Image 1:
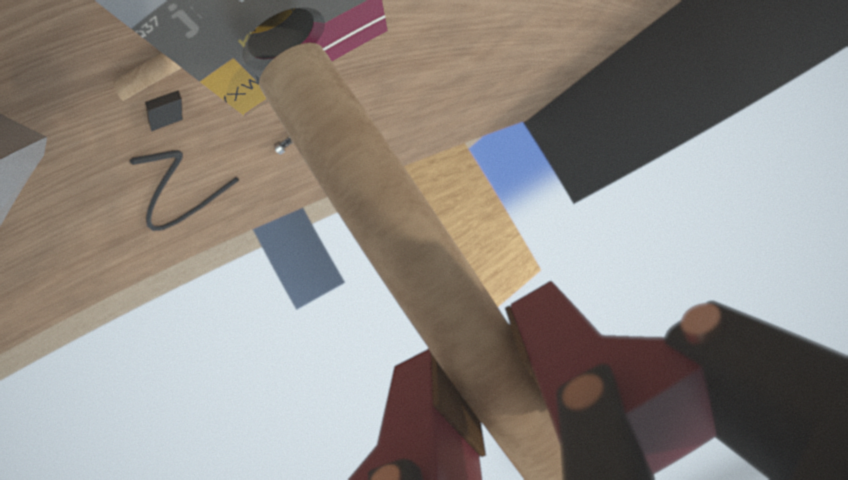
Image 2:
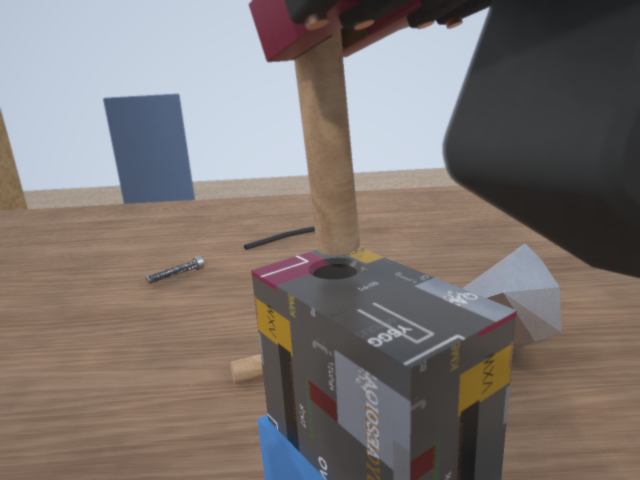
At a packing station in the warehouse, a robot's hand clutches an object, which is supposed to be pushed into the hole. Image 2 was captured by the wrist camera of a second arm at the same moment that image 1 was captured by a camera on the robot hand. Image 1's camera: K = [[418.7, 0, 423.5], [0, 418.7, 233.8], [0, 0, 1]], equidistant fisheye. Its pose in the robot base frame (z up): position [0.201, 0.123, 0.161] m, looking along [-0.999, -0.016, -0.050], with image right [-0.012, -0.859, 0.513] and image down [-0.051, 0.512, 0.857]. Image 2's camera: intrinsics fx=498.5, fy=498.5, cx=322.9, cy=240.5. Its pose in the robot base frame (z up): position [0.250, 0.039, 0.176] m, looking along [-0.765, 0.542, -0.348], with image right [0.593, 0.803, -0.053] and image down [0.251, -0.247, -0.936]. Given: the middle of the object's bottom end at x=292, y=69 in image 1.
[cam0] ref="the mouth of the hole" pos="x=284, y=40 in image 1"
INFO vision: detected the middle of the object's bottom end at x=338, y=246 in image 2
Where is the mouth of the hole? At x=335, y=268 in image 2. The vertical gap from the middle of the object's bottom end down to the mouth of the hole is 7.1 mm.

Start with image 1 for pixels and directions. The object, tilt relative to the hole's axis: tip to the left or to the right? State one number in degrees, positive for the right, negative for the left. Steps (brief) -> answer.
Tip at x=292, y=69
50 mm back along its center line: x=446, y=303
If it were straight, that would be at x=433, y=312
The difference has a component of 16.2 px to the right
At about 6.1 px/mm, that's 16.2 / 6.1 = 2.7 mm
Its rear end leans asin(2.7 / 50) = 3° that way, so its tip points to the left
Answer: -3
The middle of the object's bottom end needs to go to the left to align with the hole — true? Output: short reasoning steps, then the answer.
Tip at x=292, y=69, hole at x=284, y=40
Gap along the axis ≈ 7.1 mm
Pushed straight in, it lands at x=277, y=42
Its miss has a component of 7.4 px to the left
Scale that way ≈ 5.28 px/mm
Offset = 7.4 / 5.28 = 1.4 mm
Answer: no
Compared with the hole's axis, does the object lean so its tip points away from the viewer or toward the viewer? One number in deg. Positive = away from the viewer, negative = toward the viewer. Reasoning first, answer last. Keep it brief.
If it were straight, the object would be seen about 59° from end-on
It's seen about 60° from end-on
Its rear end leans 60 - 59 = 1° away from the viewer, so its tip points toward the viewer
Answer: -1
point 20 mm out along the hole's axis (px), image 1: x=330, y=120
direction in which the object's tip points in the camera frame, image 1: [-0.56, -0.83, 0.02]
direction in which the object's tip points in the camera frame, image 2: [0.11, 0.93, 0.36]
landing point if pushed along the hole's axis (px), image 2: x=339, y=267
